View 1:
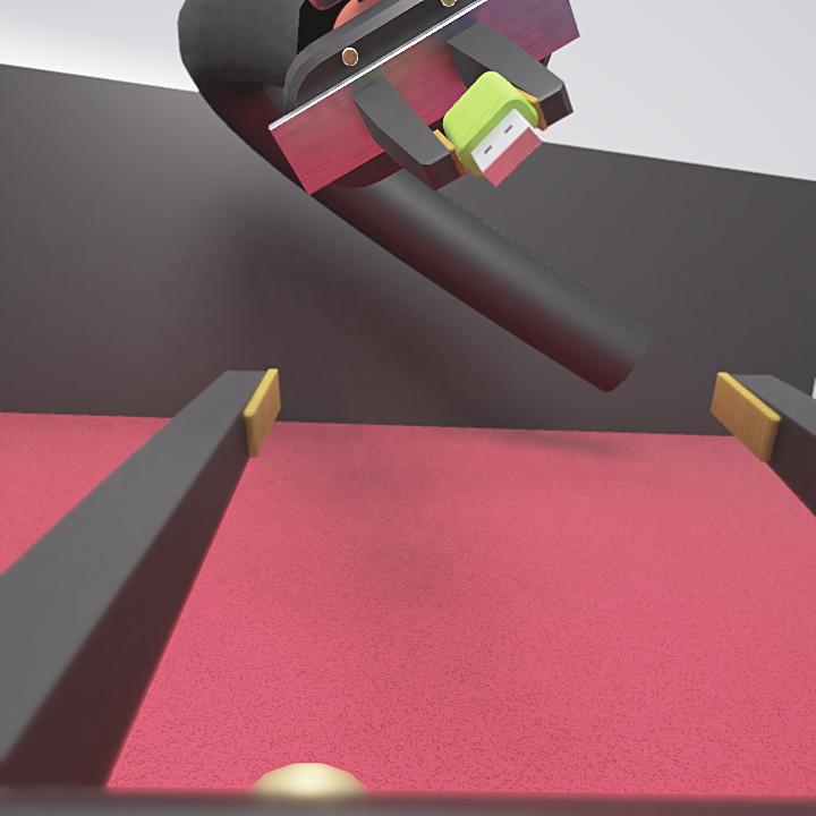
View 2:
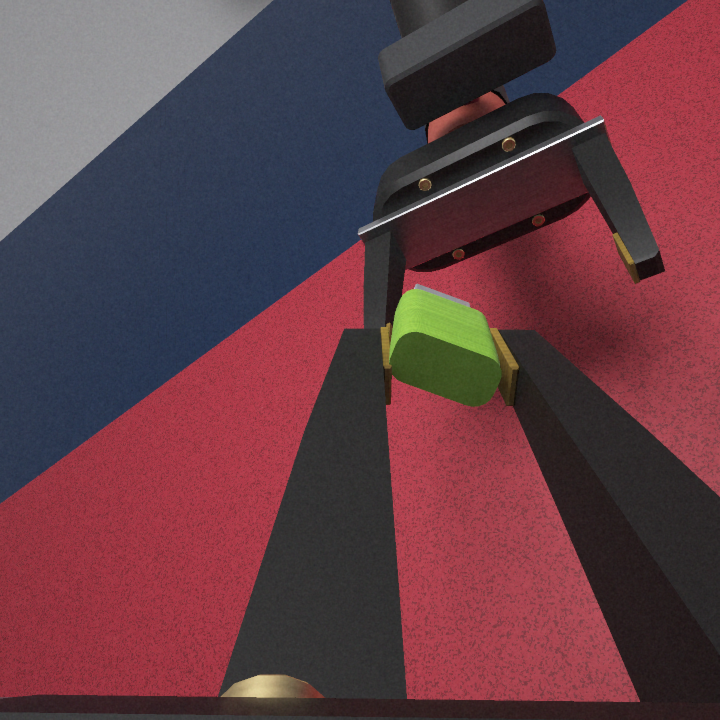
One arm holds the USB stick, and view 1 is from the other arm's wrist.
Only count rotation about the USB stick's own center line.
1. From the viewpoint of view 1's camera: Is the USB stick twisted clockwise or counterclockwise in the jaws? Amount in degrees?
Counterclockwise, 19°
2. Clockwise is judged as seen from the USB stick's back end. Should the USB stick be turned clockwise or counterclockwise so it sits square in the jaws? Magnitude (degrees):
Counterclockwise, 19°
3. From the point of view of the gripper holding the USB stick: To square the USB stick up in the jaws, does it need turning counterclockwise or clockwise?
Counterclockwise
